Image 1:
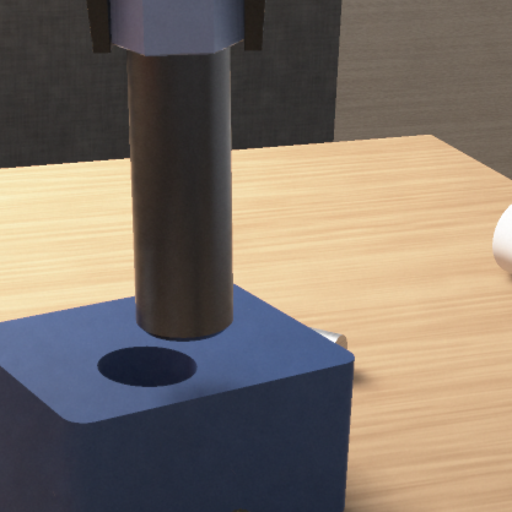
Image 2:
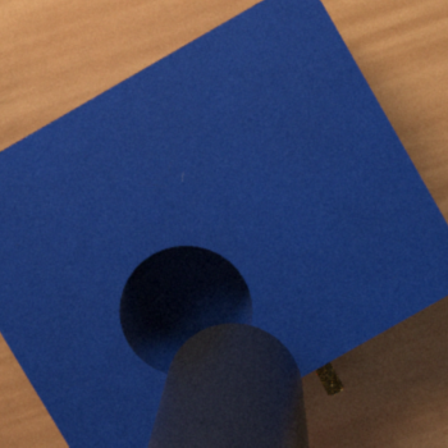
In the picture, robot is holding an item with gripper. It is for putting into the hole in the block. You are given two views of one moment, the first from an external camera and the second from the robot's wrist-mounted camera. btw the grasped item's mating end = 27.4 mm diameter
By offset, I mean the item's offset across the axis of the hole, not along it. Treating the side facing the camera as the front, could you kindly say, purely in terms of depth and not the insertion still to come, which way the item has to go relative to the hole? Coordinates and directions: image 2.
Toward the front
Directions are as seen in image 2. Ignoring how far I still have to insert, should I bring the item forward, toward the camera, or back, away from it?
I should bring it forward.
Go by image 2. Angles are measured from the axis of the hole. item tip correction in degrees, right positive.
-3
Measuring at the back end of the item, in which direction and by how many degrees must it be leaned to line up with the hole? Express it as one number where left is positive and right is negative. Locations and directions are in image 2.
-3°
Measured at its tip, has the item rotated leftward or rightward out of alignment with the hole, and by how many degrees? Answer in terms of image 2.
Rightward, 3°
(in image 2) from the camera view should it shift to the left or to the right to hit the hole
to the left
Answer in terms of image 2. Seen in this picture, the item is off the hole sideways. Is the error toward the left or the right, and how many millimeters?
Toward the right, 11 mm
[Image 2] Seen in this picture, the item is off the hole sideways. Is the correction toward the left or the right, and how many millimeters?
Toward the left, 11 mm
